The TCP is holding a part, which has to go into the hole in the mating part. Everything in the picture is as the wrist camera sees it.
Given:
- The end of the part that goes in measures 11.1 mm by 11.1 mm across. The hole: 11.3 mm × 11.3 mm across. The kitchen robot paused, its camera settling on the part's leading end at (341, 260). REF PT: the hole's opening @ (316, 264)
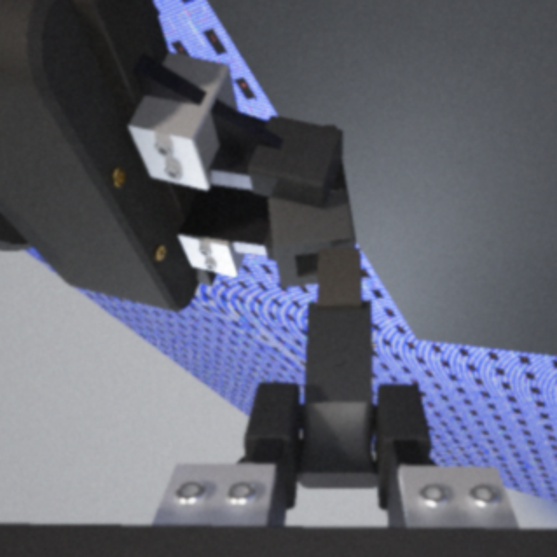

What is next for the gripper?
Tilt the part's tail end 8° right and 2° farther from the camera, pivoting on its leading end. Roll it 4° clockwise, as seen from its tail end. Move the part 7.0 mm left and 4.7 mm farther from the camera. Then slide it straight in.
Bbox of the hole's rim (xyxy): [294, 250, 336, 277]
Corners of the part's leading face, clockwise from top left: (319, 248), (359, 247), (361, 270), (323, 271)
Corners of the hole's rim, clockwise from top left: (294, 255), (336, 250), (335, 273), (297, 277)
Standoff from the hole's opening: 2.8 mm
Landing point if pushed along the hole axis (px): (339, 251)
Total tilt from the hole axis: 8°
